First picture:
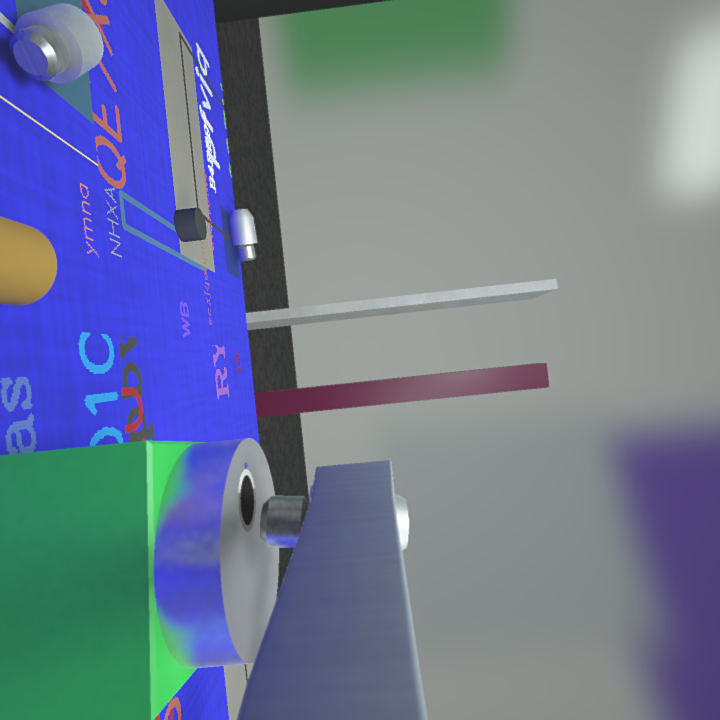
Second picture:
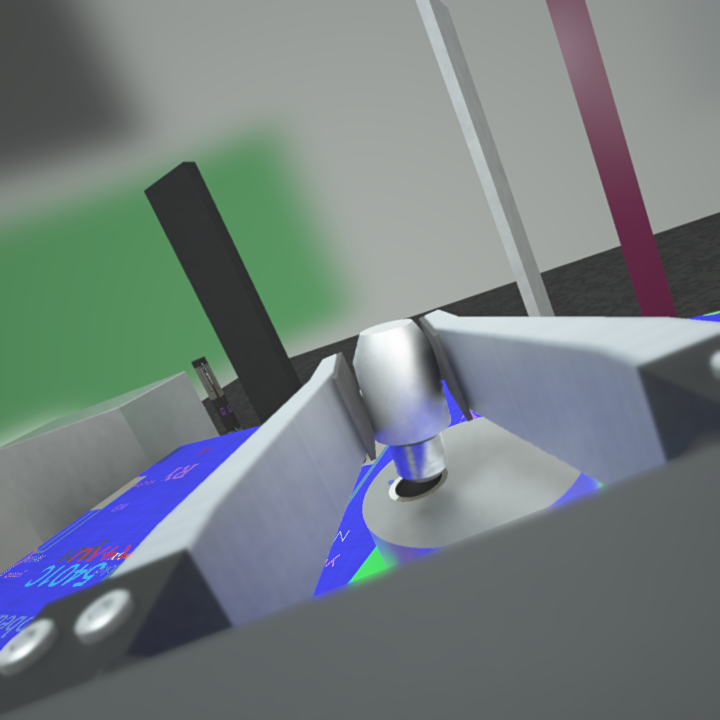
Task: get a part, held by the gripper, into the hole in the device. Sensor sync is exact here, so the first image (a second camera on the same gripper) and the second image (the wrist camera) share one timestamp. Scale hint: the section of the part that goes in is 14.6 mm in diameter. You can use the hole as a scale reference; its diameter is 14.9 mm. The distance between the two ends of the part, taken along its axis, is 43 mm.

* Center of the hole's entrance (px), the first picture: (247, 499)
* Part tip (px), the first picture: (262, 520)
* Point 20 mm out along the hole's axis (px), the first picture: (311, 493)
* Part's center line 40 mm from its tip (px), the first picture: (396, 522)
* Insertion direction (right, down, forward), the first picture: [-0.99, 0.11, 0.03]
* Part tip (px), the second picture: (423, 472)
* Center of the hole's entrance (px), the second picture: (418, 482)
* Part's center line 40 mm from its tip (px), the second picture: (388, 336)
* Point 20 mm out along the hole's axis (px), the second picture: (392, 423)
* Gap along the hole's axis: 5.3 mm
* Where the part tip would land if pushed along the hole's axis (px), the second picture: (430, 488)
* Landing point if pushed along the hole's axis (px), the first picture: (245, 522)

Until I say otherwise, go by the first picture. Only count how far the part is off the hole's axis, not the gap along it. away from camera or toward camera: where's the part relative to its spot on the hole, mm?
toward camera, 2.6 mm

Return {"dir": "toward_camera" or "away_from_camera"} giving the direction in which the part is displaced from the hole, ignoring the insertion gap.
{"dir": "toward_camera"}

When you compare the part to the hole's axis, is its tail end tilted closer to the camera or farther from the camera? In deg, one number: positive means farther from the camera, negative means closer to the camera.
6

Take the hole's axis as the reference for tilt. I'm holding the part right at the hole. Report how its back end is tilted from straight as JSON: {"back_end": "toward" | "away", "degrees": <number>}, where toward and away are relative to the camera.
{"back_end": "away", "degrees": 6}
